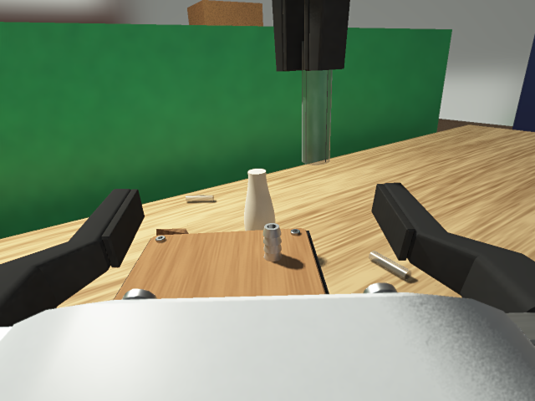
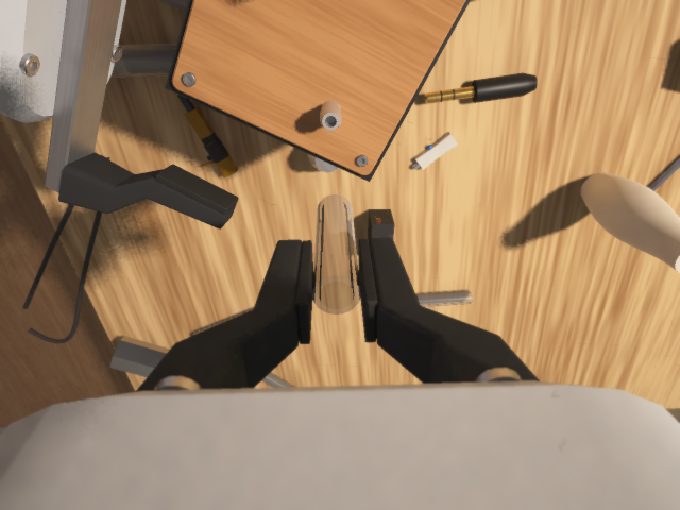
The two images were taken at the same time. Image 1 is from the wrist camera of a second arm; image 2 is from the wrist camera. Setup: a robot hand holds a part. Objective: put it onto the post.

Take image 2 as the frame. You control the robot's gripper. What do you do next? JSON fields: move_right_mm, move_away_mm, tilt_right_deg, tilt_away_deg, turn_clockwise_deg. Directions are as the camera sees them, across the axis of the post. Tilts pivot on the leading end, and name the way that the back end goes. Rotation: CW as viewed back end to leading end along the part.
{"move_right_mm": -0.7, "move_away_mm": -21.0, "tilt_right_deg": 0, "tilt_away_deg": 0, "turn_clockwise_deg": 0}

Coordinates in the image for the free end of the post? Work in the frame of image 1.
[271, 226]

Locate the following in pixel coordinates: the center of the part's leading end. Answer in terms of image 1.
[315, 161]

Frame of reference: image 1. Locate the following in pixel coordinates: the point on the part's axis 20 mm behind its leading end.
[316, 109]

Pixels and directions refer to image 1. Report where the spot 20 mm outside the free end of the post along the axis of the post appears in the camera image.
[269, 177]

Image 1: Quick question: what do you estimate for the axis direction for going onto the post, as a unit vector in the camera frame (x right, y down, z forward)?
[0.05, 0.93, 0.37]

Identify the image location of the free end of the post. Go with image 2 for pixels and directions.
[330, 121]

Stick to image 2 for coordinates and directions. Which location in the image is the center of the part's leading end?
[334, 210]

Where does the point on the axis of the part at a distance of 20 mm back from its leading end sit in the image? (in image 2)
[335, 243]

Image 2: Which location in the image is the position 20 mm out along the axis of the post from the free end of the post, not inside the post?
[331, 140]

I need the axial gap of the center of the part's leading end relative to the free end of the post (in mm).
22

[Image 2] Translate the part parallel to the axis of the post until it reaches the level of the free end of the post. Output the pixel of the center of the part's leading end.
[334, 182]

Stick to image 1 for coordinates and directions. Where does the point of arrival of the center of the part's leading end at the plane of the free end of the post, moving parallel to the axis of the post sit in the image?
[315, 213]
